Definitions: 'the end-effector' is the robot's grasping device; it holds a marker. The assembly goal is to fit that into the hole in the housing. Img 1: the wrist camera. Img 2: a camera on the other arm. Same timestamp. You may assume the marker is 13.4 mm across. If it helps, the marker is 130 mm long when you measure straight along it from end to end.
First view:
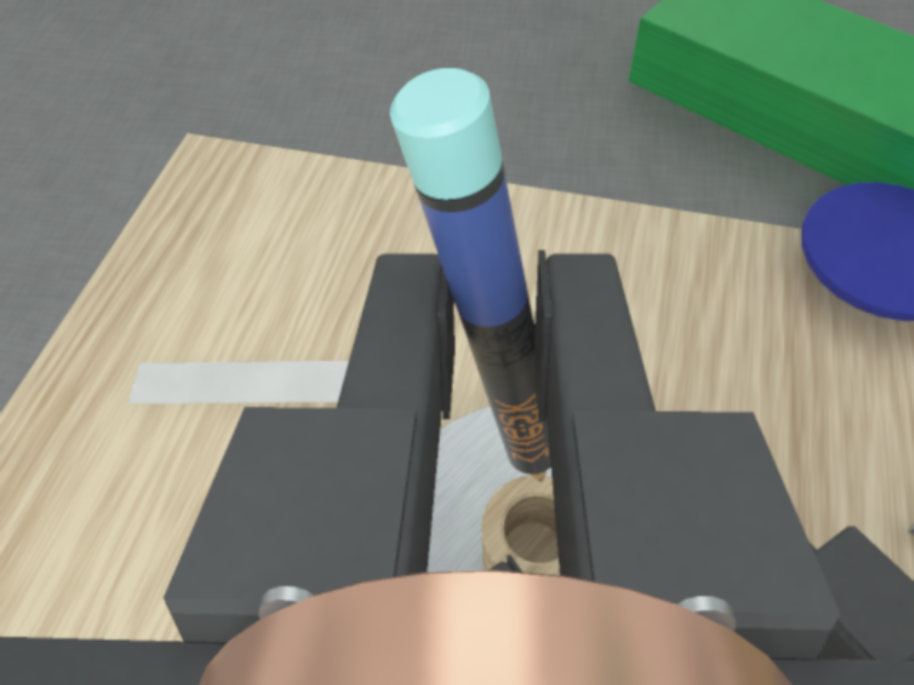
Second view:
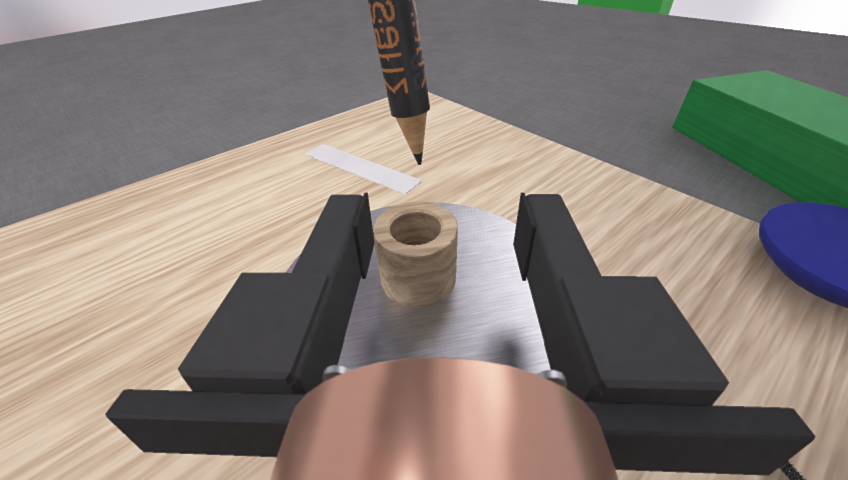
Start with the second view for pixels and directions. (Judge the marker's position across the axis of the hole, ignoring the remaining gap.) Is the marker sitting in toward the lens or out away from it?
out
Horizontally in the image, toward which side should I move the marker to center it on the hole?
The left.
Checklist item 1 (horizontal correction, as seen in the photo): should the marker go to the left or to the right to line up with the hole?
Left
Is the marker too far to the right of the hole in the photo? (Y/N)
Y
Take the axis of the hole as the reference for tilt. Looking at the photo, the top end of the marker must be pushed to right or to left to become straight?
right
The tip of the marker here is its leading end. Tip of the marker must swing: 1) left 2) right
1
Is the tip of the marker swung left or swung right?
It's swung right.
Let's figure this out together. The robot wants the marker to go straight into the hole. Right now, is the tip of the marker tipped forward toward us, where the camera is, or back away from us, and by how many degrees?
Forward toward us, 6 degrees.
